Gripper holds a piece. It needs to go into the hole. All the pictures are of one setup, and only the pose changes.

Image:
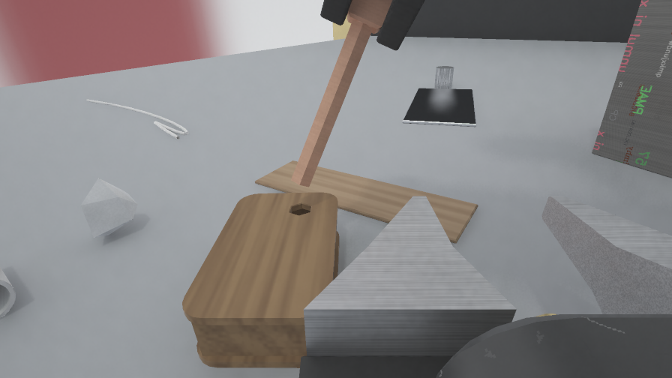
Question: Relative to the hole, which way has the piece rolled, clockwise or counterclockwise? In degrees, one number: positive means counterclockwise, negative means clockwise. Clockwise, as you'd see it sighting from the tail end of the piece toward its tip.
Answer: 0

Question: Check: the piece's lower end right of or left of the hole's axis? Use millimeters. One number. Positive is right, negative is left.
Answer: 1.0

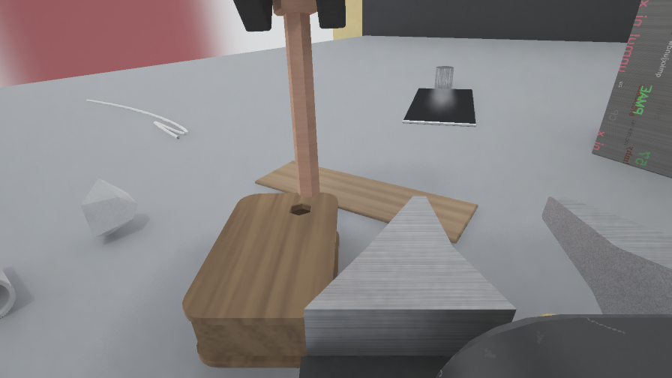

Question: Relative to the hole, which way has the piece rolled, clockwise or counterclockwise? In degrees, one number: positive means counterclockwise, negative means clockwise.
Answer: 23

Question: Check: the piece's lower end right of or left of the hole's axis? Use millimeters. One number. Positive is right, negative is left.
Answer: 3.7

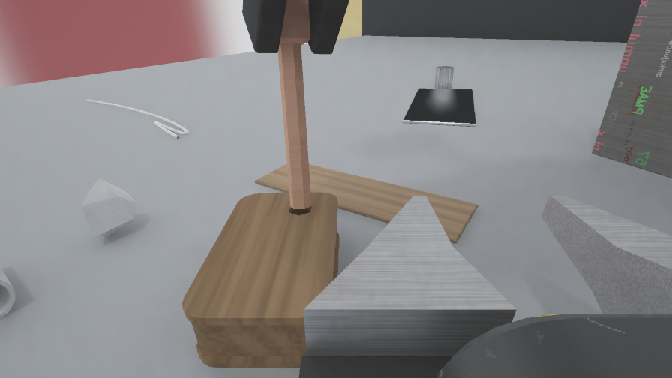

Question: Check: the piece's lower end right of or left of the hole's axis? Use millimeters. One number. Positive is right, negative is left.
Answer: 0.3

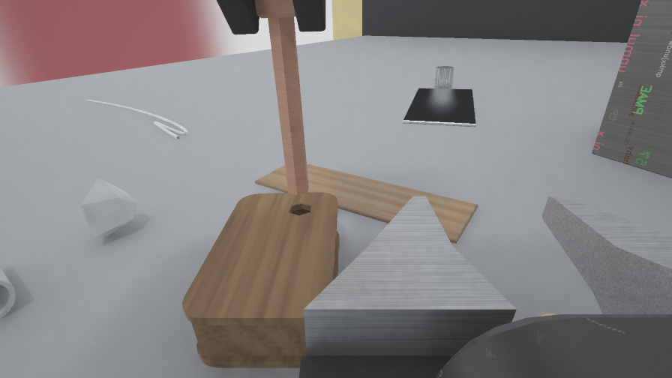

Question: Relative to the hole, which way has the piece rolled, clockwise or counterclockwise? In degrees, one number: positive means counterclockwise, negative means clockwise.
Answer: 0

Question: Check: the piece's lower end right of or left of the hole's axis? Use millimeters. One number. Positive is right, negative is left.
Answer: 0.0

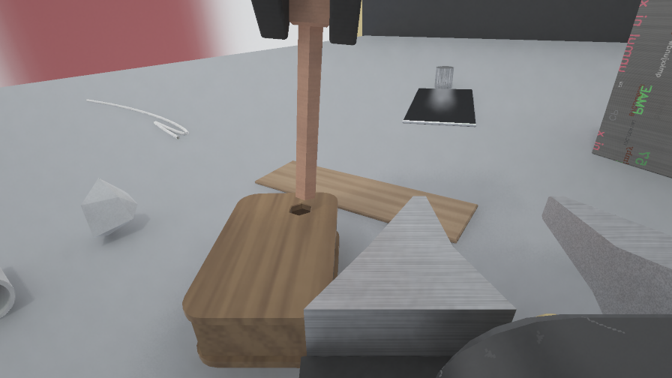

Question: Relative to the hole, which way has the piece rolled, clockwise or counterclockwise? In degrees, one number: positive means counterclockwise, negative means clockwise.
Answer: 2

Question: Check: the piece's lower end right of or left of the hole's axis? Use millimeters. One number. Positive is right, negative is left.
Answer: 2.6

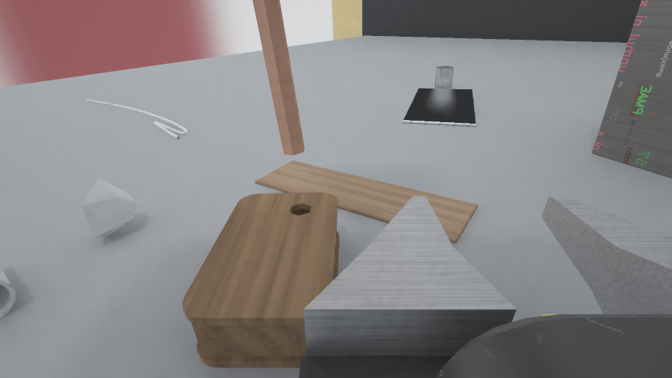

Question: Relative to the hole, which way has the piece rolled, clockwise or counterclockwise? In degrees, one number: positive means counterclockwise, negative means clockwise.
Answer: 3

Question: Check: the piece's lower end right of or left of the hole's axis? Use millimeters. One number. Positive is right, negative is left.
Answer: -0.1

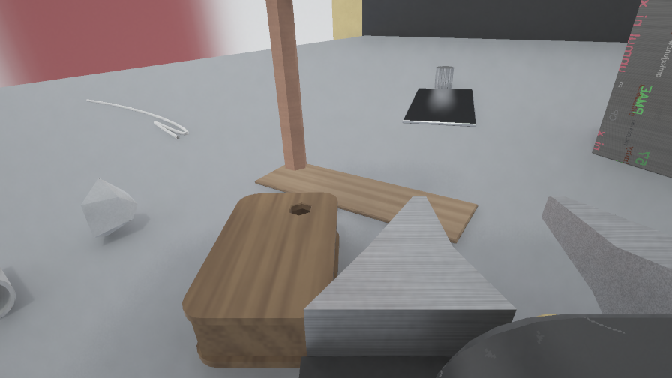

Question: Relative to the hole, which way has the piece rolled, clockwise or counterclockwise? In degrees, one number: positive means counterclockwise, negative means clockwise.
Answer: 0

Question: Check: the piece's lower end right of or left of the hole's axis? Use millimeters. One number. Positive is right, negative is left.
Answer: 0.0

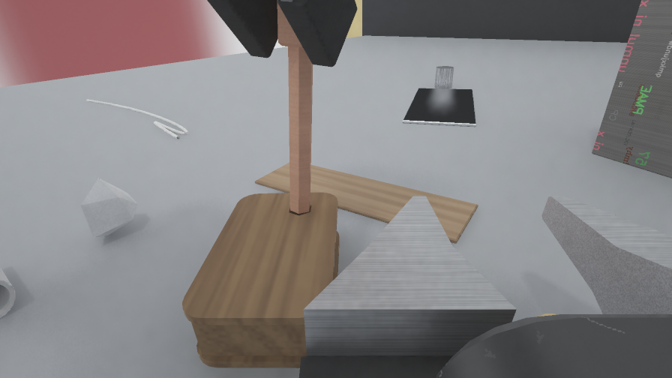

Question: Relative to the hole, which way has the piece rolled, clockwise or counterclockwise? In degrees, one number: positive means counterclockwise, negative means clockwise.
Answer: -1

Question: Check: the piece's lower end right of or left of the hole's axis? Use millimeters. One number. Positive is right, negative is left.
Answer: -0.1
